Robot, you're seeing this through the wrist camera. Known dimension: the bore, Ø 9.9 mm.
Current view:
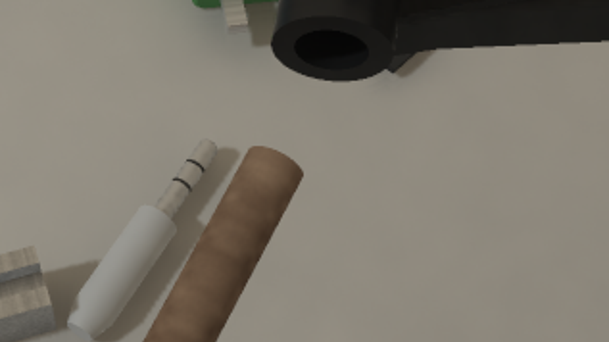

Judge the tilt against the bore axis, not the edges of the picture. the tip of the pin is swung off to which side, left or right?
right
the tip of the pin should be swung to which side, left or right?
left
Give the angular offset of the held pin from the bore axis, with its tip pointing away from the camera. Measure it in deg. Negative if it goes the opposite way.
0
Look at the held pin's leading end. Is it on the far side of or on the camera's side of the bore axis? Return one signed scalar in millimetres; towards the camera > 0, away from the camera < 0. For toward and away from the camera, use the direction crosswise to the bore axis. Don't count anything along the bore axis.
-11.6
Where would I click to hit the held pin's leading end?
(275, 163)
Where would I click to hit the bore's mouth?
(331, 50)
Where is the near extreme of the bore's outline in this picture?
(335, 30)
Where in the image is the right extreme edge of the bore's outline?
(368, 55)
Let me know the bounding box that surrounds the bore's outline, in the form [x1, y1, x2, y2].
[294, 30, 368, 69]
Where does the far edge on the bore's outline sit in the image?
(327, 69)
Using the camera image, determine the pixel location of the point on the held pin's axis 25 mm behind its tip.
(194, 313)
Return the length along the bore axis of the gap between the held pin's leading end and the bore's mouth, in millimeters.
12.4 mm
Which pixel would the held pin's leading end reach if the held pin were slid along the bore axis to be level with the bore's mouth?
(289, 87)
